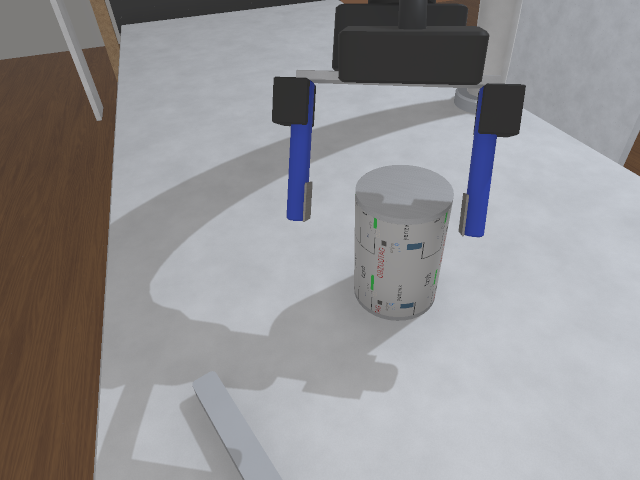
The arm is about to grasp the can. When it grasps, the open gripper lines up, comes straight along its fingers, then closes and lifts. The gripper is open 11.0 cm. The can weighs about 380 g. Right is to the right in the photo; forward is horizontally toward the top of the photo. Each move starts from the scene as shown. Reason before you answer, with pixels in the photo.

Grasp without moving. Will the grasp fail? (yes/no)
Open fingertips: (307, 220) and (459, 233)
Their height above the table: 9.9 cm
Way in: clear.
The fingers overlap it by 1.8 cm from their tips.
They meet a corner or a slope.
That's too steep for friction to hold.
Answer: yes

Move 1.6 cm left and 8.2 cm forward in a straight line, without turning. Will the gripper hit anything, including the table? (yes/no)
Path of the gripper's tip: (381, 226) to (352, 169)
Height above the table: 9.9 cm to 9.9 cm
After 1.3 cm, a finger hits the can at (453, 196).
Answer: yes

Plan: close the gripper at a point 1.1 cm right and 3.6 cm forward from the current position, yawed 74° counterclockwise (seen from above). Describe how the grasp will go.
Open fingertips: (363, 238) and (412, 164)
Their height above the table: 10.0 cm
Way in: clear.
The fingers overlap it by 1.8 cm from their tips.
Width at the pads: 7.3 cm
Once gripped, the pads press on it head-on.
Weight: about 380 g
Center of mass: (398, 244)
The pads can hold that.
Answer: It's held firmly, and lifts cleanly.

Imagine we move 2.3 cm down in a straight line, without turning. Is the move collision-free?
Path of the gripper's tip: (381, 226) to (380, 250)
Height above the table: 9.9 cm to 7.6 cm
Nothing is in the way.
Answer: Yes.
